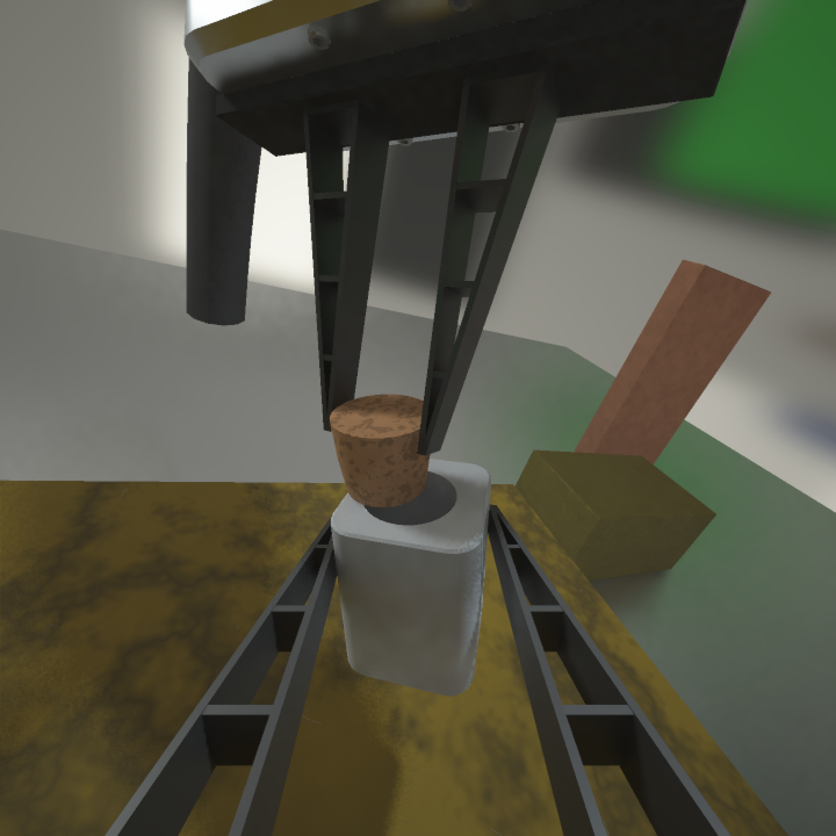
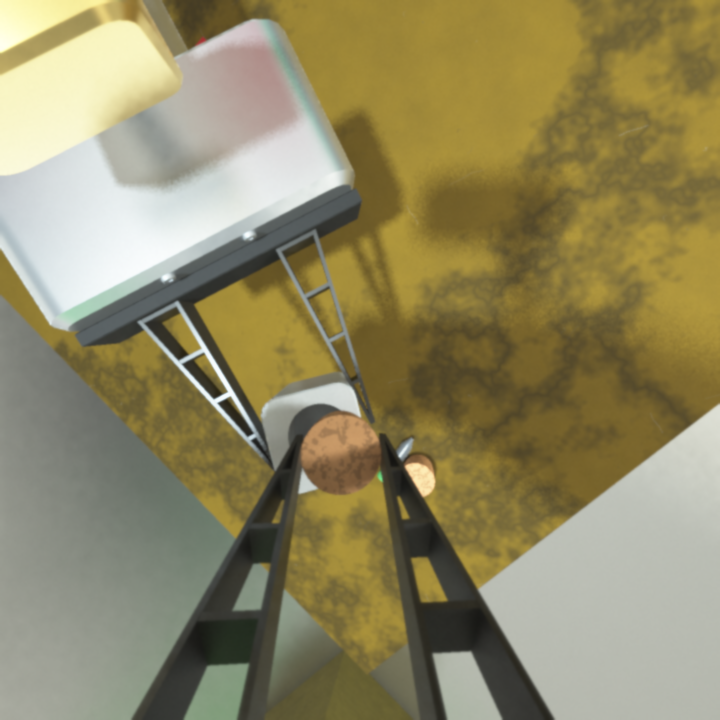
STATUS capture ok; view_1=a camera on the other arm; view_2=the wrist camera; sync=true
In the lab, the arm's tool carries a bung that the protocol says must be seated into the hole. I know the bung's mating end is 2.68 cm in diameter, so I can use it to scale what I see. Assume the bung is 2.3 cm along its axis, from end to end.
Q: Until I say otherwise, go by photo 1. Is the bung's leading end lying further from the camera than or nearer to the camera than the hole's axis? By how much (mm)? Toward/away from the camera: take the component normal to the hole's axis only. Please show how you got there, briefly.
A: Photo 1: leading end at (386, 482), hole at (409, 494)
Photo 2: leading end at (341, 438), hole at (320, 435)
Let g be the gap along the axis, d the offset away from photo 1's camera, and s the offset to the right in photo 1
s ≈ -6.7 mm
In photo 1 it looks 3.7 mm out along the axis: 0.82 g + 0.57 d + 0.02 s = 3.7
In photo 2 it looks 8.7 mm across the axis (right is positive): 0.68 d - 0.73 s = 8.7
Solving: g = 0.8 mm, d = 5.6 mm
=> further, 5.6 mm

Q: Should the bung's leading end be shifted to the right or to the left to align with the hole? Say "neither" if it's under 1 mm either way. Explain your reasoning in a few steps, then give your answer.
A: Leading end at (386, 482), hole at (409, 494)
Gap along the axis ≈ 0.8 mm
Pushed straight in, it lands at (386, 484)
Its miss has a component of 22.8 px to the left
Scale that way ≈ 3.39 px/mm
Offset = 22.8 / 3.39 = 6.7 mm
=> right

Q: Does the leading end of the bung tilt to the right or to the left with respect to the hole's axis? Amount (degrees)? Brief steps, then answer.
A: Leading end at (386, 482)
20 mm back along its center line: (382, 422)
If it were straight, that would be at (383, 421)
The difference has a component of 0.6 px to the left
At about 3.59 px/mm, that's 0.6 / 3.59 = 0.2 mm
Its tail end leans asin(0.2 / 20) = 1° that way, so its leading end points to the right
=> right, 1 degree

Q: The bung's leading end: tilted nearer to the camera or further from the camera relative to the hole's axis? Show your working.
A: Leading end at (386, 482)
20 mm back along its center line: (382, 422)
If it were straight, that would be at (383, 421)
The difference has a component of 0.8 px nearer to the camera
At about 1.49 px/mm, that's 0.8 / 1.49 = 0.5 mm
Its tail end leans asin(0.5 / 20) = 1° that way, so its leading end points further from the camera
=> further
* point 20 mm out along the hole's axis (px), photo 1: (408, 432)
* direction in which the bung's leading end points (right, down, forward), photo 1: [0.02, 0.91, 0.42]
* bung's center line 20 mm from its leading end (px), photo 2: (341, 452)
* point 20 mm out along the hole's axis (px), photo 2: (317, 450)
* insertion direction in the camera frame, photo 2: [-0.06, -0.04, 1.00]
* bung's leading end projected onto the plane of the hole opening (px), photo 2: (341, 438)
